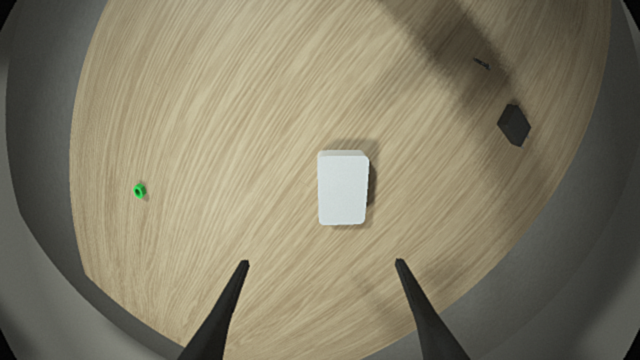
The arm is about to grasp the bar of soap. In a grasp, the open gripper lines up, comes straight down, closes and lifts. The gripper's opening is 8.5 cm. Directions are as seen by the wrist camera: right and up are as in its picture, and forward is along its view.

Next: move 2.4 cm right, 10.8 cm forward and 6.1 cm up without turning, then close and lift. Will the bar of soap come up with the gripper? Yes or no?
Yes

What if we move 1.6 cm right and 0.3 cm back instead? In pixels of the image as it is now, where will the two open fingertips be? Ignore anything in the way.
(275, 266) and (421, 260)

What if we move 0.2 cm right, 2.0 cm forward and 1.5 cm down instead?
(262, 272) and (386, 271)
